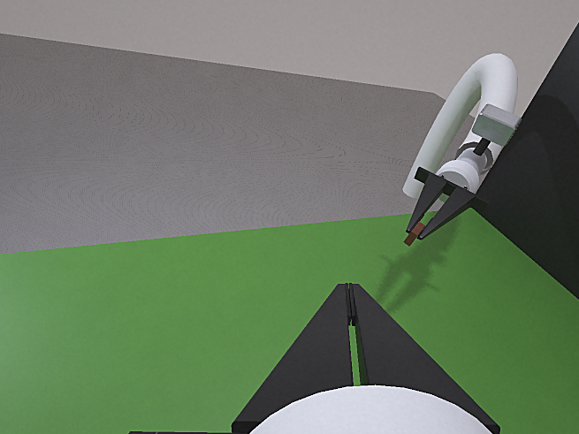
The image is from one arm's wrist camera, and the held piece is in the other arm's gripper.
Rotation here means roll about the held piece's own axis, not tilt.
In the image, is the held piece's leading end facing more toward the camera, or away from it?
toward

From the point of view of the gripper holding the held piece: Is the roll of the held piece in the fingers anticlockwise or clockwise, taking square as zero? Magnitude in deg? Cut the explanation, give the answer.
9 deg anticlockwise
